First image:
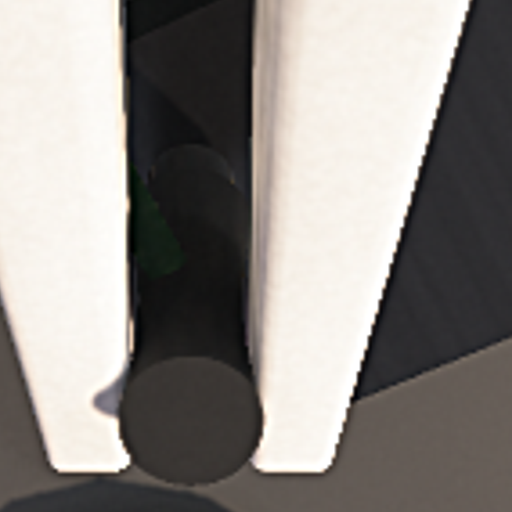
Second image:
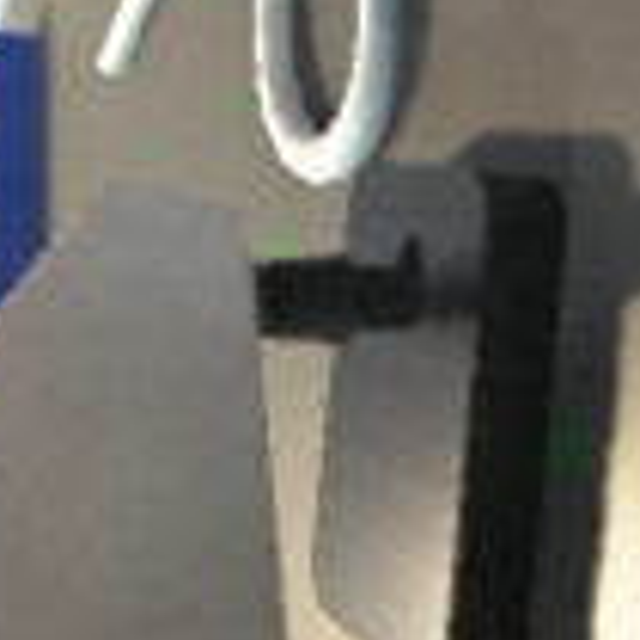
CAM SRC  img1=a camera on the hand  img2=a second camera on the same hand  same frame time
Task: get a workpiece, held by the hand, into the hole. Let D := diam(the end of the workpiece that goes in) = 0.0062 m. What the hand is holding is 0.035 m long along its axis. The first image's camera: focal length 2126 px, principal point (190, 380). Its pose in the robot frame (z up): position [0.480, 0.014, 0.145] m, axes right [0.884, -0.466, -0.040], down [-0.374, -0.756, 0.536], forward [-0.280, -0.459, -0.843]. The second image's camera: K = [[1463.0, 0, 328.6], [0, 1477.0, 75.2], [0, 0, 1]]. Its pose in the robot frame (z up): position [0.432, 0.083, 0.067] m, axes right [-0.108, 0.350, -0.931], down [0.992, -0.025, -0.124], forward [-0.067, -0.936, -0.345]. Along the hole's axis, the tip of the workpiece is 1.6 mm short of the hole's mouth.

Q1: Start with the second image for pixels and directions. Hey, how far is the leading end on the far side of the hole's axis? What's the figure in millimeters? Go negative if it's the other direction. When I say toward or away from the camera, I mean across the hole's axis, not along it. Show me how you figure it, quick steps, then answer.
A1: The second image: leading end at (411, 298), hole at (409, 266)
The first image: leading end at (190, 183), hole at (189, 238)
Let g be the gap along the axis, d the offset away from the second image's camera, and s the offset downward in the second image
s ≈ 3.0 mm
In the second image it looks -0.4 mm out along the axis: 0.91 g + 0.41 d = -0.4
In the first image it looks -0.3 mm across the axis (right is positive): 0.59 d + 0.81 s = -0.3
Solving: g = 1.6 mm, d = -4.6 mm
=> -4.6

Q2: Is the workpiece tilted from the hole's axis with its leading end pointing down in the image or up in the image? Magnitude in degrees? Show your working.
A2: Leading end at (411, 298)
10 mm back along its center line: (313, 299)
If it were straight, that would be at (312, 290)
The difference has a component of 8.8 px down in the image
At about 11.09 px/mm, that's 8.8 / 11.09 = 0.8 mm
Its tail end leans asin(0.8 / 10) = 5° that way, so its leading end points up in the image
=> 5 degrees up

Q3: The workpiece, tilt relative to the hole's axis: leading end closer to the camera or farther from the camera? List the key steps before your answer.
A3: Leading end at (411, 298)
10 mm back along its center line: (313, 299)
If it were straight, that would be at (312, 290)
The difference has a component of 1.9 px closer to the camera
At about 3.79 px/mm, that's 1.9 / 3.79 = 0.5 mm
Its tail end leans asin(0.5 / 10) = 3° that way, so its leading end points farther from the camera
=> farther
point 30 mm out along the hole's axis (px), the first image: (169, 474)
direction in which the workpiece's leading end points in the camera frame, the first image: [0.00, -0.46, 0.89]
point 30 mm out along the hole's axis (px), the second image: (108, 240)
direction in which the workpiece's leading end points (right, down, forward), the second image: [0.91, 0.05, 0.40]
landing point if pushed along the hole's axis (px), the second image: (426, 299)
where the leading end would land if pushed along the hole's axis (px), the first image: (191, 173)
